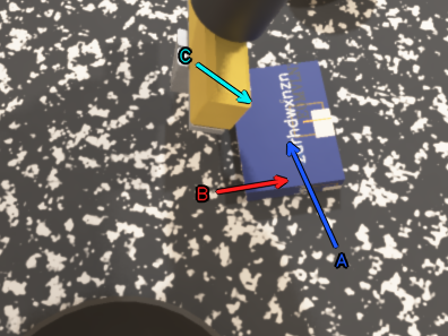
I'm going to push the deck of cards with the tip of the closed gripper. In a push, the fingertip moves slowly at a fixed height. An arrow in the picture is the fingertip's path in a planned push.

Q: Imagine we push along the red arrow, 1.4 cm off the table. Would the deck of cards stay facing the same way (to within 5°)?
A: No.

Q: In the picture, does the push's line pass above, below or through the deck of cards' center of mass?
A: Below it

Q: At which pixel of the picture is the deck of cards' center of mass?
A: (283, 128)

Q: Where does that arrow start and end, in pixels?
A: From (217, 191) to (285, 180)
